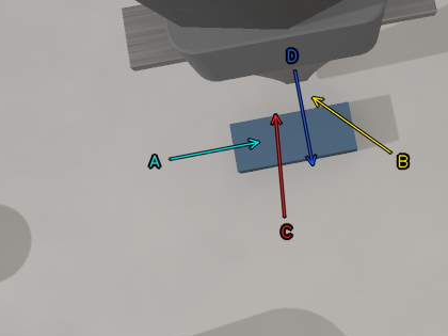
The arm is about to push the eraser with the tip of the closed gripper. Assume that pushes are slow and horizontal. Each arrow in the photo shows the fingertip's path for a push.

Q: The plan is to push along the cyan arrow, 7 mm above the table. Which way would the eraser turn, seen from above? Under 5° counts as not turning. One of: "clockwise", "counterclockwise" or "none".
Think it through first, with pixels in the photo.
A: The push goes from [170, 159] to [258, 142].
In the photo, it goes mostly right.
The center of mass is at [294, 138].
The push's line passes through the center of mass.
Pushing right, through the center of mass, slides it with almost no turn.
Answer: none
